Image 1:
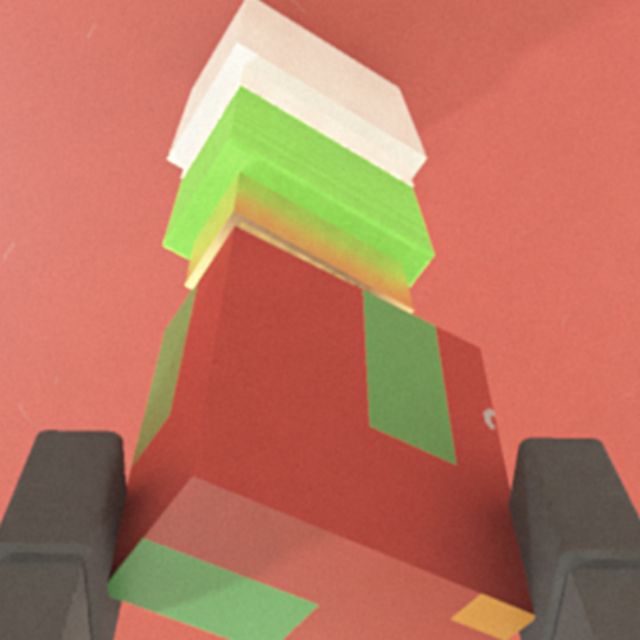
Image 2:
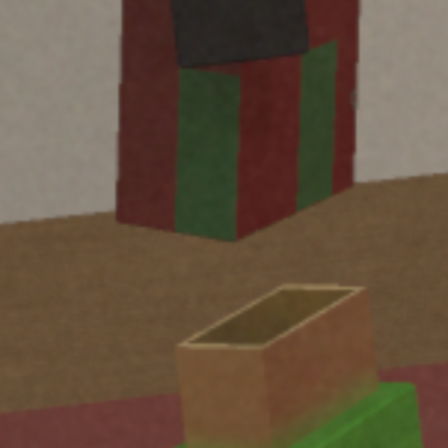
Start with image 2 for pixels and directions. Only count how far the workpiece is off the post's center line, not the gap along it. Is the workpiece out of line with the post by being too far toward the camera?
No

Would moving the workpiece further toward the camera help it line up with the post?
Yes

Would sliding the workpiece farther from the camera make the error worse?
Yes

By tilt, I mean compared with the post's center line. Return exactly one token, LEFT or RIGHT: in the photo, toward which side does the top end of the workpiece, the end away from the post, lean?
RIGHT

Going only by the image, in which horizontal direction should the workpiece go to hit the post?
Rightward

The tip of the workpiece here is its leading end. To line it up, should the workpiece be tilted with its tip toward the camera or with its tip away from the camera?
Tilt it 2° with its tip toward the camera.
